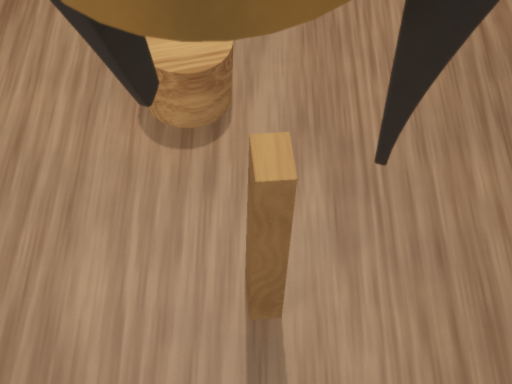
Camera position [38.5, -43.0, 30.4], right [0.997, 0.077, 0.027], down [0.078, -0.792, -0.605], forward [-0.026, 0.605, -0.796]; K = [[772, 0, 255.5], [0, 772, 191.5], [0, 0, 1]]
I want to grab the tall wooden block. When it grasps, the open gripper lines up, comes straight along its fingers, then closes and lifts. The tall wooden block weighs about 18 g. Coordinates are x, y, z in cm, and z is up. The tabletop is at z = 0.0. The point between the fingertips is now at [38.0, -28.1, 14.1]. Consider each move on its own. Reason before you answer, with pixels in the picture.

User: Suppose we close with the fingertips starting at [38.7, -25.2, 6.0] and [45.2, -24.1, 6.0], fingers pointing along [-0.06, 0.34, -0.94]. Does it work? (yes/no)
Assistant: Open fingertips: [279, 209] and [444, 199]
Their height above the table: 6.0 cm
Way in: a finger hits the tall wooden block at [282, 180].
Answer: no

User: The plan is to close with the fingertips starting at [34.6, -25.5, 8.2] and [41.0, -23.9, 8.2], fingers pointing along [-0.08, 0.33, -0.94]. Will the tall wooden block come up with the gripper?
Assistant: Open fingertips: [170, 171] and [344, 151]
Their height above the table: 8.2 cm
Way in: clear.
The fingers overlap it by 1.9 cm from their tips.
Width at the pads: 1.4 cm
Once gripped, the pads press on it head-on.
Weight: about 18 g
Center of mass: [267, 235]
The pads can hold that.
Answer: Yes.

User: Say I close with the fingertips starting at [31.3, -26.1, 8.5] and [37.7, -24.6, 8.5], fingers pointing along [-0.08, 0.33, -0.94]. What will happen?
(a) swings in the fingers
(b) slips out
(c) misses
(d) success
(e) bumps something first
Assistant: Open fingertips: [74, 173] and [255, 155]
Their height above the table: 8.5 cm
Way in: a finger hits the tall wooden block at [266, 147].
Answer: e

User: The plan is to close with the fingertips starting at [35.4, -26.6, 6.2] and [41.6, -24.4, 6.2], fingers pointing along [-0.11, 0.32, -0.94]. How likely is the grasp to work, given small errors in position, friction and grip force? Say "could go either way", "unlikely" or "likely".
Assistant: Open fingertips: [189, 228] and [354, 195]
Their height above the table: 6.2 cm
Way in: clear.
The fingers overlap it by 3.9 cm from their tips.
Width at the pads: 1.5 cm
Once gripped, the pads press on it head-on.
Weight: about 18 g
Center of mass: [267, 235]
The pads can hold that.
Answer: likely
